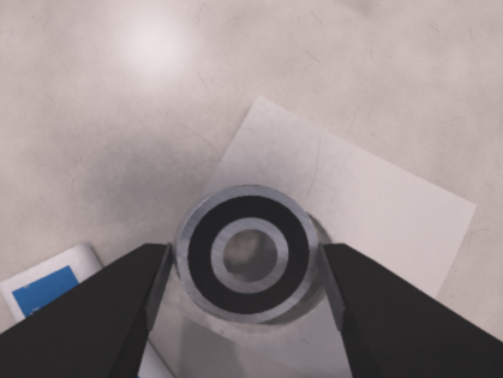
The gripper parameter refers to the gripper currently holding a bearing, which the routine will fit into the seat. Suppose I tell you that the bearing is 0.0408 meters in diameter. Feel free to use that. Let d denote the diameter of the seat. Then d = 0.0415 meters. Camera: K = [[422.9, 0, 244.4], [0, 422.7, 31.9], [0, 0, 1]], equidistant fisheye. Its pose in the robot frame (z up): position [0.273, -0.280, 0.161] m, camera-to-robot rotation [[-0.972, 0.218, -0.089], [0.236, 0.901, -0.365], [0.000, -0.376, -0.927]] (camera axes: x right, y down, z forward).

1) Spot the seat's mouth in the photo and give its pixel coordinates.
[271, 265]
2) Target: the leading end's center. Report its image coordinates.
[239, 250]
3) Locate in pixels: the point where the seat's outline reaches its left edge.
[206, 265]
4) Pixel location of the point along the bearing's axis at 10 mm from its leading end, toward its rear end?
[248, 254]
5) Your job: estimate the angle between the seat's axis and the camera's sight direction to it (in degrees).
10°
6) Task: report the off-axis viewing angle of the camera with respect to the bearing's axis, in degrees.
15°
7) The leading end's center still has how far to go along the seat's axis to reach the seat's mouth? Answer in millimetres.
Unclear when looking along the axis: about 1 to 16 mm. A side view would help.
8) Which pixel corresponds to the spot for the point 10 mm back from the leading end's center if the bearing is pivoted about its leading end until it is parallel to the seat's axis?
[239, 254]
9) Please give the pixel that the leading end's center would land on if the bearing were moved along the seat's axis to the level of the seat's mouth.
[240, 247]
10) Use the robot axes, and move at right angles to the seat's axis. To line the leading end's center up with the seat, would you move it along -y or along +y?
+y
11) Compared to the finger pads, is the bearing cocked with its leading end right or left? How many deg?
Left, 14°
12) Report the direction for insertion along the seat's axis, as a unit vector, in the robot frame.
[0.00, 0.00, -1.00]
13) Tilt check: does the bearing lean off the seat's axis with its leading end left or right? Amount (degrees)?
Left, 14°
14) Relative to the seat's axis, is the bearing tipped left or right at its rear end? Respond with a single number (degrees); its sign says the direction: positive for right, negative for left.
14
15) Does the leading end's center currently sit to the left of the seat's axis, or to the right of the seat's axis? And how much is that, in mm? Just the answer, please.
Left, 9.9 mm
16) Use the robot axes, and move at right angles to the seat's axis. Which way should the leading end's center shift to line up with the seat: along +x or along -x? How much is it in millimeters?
-x, 8.2 mm
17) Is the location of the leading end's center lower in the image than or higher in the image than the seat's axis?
Higher
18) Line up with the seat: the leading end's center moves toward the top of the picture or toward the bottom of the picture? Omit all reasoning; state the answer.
Down
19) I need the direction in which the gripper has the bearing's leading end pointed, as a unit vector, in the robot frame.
[0.23, -0.06, -0.97]
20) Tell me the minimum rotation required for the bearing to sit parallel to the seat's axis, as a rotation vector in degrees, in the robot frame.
[3, 13, 0]
